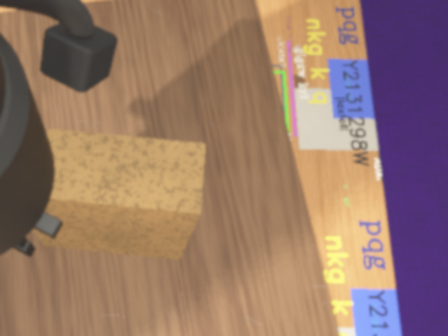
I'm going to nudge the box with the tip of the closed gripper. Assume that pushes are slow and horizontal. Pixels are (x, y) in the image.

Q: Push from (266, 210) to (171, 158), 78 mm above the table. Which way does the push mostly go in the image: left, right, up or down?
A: left

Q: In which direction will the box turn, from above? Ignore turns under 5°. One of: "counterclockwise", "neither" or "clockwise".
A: counterclockwise
